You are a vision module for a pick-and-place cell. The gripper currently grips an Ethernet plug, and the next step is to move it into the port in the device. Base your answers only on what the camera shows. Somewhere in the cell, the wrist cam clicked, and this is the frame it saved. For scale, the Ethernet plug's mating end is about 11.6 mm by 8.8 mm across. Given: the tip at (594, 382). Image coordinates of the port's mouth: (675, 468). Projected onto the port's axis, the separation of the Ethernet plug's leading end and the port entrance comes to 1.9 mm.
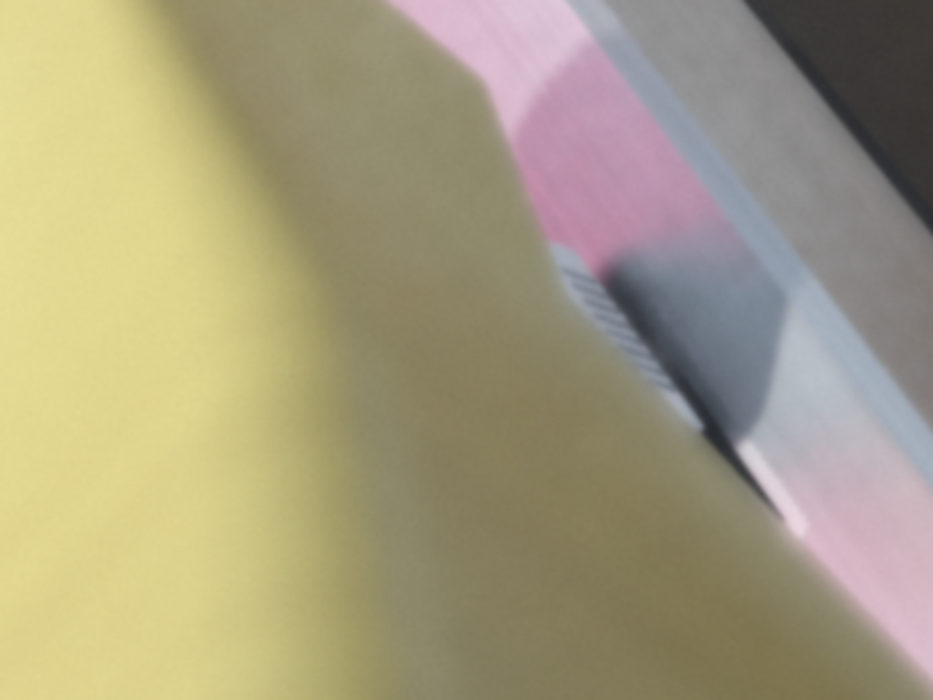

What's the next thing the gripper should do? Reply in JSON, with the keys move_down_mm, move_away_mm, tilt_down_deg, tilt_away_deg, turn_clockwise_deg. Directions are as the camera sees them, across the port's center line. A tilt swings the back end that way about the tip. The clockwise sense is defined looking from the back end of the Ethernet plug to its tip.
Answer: {"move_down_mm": 4.1, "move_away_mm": -3.5, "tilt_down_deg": 8, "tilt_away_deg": 8, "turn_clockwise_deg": 1}
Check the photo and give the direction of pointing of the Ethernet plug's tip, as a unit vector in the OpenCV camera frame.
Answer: [0.59, 0.31, 0.74]
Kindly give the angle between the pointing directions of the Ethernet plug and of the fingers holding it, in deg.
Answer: 52
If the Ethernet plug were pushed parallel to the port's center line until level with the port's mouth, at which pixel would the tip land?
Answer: (618, 383)
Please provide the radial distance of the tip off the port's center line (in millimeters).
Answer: 5
